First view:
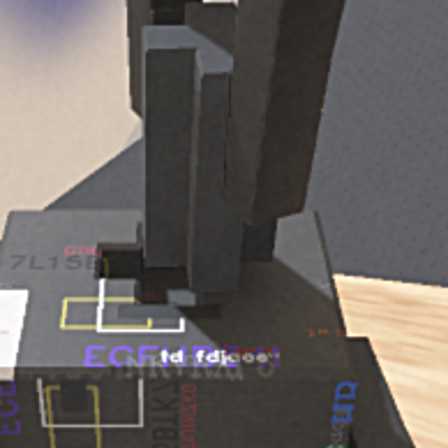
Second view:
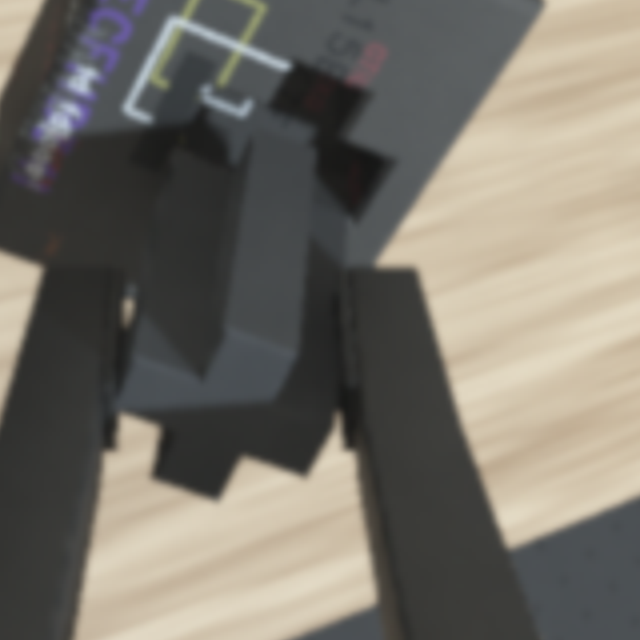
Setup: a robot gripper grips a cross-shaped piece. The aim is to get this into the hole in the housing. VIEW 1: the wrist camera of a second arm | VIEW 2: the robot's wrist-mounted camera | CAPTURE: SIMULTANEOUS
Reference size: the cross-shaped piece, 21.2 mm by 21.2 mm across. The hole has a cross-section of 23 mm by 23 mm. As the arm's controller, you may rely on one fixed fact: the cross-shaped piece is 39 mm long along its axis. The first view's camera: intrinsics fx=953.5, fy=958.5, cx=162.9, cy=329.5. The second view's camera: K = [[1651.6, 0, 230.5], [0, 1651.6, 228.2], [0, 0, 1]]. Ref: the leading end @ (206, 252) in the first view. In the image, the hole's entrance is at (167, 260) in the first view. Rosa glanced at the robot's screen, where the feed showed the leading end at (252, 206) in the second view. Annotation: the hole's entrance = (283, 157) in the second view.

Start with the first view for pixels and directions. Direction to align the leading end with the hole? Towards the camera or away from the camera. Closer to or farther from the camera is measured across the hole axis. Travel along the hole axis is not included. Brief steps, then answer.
The first view: leading end at (206, 252), hole at (167, 260)
The second view: leading end at (252, 206), hole at (283, 157)
Let g be the gap along the axis, d the offset away from the first view's camera, and s the offset to the right in the first view
s ≈ 6.4 mm
In the first view it looks 1.4 mm out along the axis: 0.82 g + 0.57 d - 0.01 s = 1.4
In the second view it looks -4.0 mm across the axis (right is positive): 0.85 d - 0.52 s = -4.0
Solving: g = 2.3 mm, d = -0.8 mm
Answer: Away

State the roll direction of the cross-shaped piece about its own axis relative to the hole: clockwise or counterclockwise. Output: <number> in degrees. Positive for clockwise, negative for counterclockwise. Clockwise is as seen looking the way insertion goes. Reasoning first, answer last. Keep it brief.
Across its leading end, its midline runs from (146, 254) to (266, 249)
Matched to the hole, that would run from (145, 251) to (266, 252)
So it's rolled about 5° counterclockwise
Answer: -5

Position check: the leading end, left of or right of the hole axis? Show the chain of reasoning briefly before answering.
Leading end at (206, 252), hole at (167, 260)
Gap along the axis ≈ 2.4 mm
Pushed straight in, it lands at (205, 263)
Its miss has a component of 38.1 px right
Scale that way ≈ 5.9 px/mm
Offset = 38.1 / 5.9 = 6.5 mm
Answer: Right

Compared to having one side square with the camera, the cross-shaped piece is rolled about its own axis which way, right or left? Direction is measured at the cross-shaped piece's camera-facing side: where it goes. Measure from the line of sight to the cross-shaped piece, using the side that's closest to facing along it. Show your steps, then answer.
Across its leading end, its midline runs from (146, 254) to (266, 249)
Square to the camera, that would run from (146, 248) to (266, 255)
So it's rolled about 9° right
Answer: Right

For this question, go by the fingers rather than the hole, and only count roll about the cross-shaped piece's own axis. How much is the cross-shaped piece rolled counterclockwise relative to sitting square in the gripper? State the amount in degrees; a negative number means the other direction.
-21

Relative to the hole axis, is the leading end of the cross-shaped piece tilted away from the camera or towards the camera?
Away

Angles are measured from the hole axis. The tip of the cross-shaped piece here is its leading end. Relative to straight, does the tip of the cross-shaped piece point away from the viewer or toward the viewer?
away

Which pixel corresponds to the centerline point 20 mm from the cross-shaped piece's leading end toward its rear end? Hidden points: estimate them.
(212, 150)

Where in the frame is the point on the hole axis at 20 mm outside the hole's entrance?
(168, 154)

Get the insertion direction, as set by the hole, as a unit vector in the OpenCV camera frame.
[0.00, 0.78, 0.62]

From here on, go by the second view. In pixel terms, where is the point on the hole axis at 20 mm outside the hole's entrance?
(289, 258)

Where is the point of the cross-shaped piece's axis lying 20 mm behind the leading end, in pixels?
(237, 307)

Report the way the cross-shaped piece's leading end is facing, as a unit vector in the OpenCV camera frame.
[0.09, -0.55, 0.83]

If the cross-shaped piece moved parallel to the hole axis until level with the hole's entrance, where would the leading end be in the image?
(251, 195)

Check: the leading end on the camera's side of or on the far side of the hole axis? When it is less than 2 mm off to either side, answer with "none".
Far side

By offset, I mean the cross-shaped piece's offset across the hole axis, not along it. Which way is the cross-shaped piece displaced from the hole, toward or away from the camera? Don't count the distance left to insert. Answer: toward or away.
away
